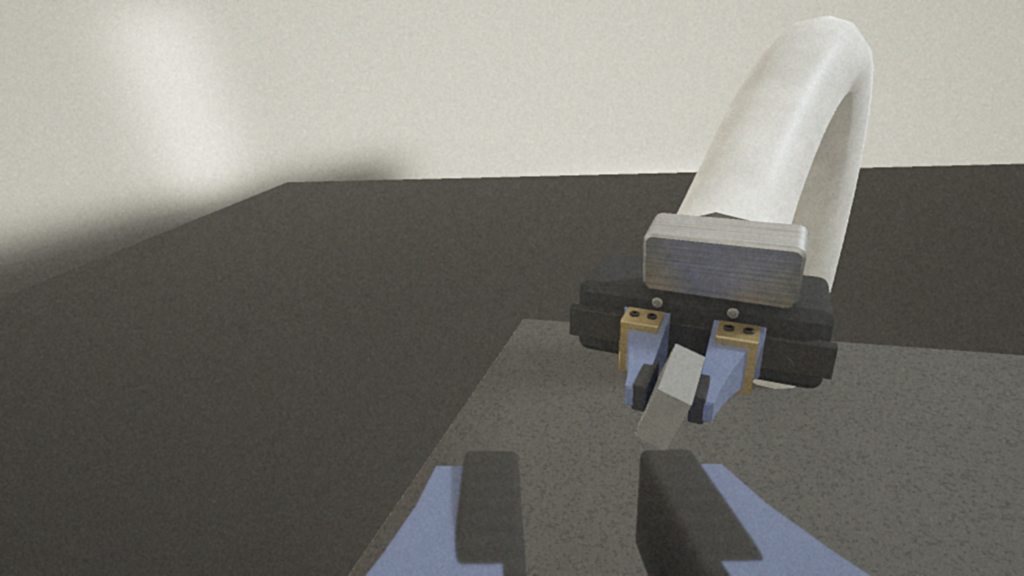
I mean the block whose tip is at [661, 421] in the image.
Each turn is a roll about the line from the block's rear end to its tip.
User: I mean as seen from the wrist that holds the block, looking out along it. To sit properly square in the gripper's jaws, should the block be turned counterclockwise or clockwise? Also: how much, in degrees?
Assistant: 18° clockwise
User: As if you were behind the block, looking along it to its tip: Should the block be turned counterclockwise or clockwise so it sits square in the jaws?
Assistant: clockwise
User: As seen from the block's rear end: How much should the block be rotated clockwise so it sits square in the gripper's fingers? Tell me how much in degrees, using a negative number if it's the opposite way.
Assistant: 18
